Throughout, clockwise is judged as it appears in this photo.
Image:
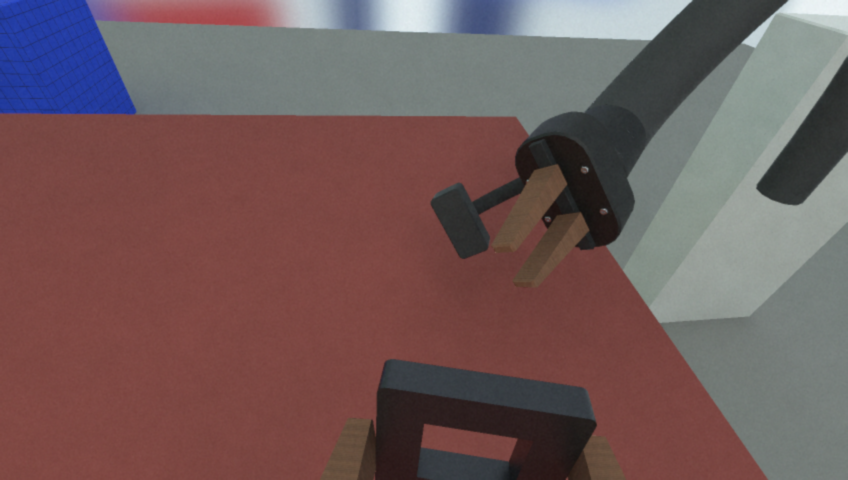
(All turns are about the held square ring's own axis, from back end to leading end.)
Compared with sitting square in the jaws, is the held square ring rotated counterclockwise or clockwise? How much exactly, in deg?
6 degrees clockwise
